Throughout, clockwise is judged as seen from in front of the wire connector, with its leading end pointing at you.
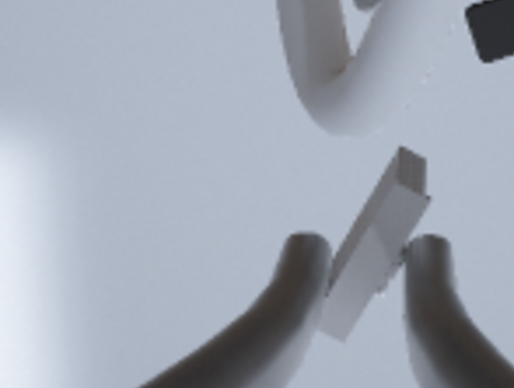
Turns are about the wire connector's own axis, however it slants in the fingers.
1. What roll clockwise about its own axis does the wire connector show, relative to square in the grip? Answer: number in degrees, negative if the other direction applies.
-29
